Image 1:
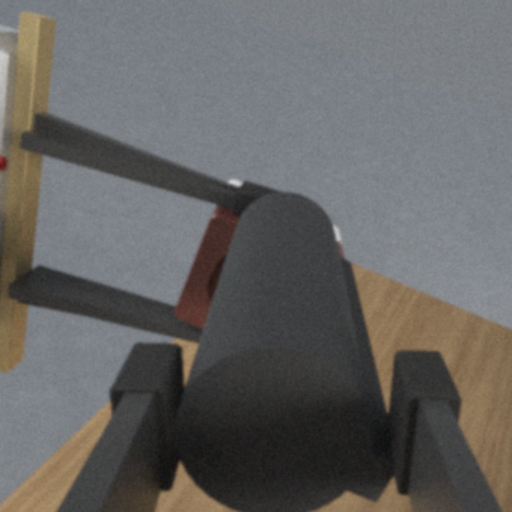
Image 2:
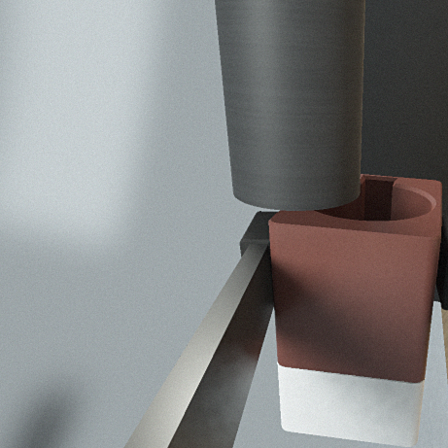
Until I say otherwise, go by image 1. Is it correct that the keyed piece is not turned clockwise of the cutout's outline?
No
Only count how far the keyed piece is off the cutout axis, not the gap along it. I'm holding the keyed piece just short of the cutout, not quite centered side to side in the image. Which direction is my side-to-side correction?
Leftward.
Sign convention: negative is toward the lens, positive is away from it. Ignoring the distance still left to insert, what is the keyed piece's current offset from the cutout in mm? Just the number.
-19
